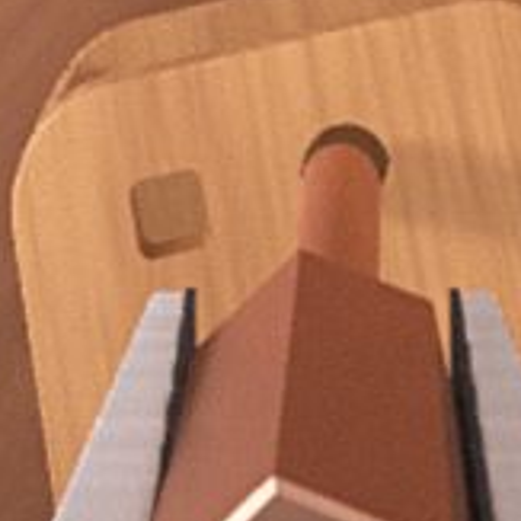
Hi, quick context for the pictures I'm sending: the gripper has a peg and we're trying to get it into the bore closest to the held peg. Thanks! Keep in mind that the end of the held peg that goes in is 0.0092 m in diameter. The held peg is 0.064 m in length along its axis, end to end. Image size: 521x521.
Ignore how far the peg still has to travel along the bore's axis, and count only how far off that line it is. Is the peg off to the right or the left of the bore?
It's off to the left.
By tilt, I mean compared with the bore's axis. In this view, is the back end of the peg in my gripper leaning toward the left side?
Yes
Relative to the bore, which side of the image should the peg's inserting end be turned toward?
Left
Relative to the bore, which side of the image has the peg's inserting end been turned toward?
Right
